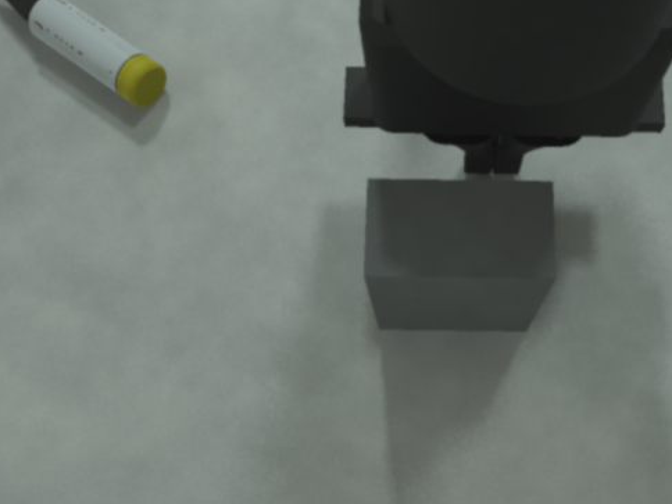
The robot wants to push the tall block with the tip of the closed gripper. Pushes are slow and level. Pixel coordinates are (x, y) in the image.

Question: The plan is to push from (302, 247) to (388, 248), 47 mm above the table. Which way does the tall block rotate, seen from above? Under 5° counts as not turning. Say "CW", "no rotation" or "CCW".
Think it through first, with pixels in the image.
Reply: In the image, it goes mostly right.
The center of mass is at (456, 263). Projected to the push's height, it's at (457, 250).
The push's line passes through the center of mass.
Pushing right, through the center of mass, slides it with almost no turn.
Answer: no rotation
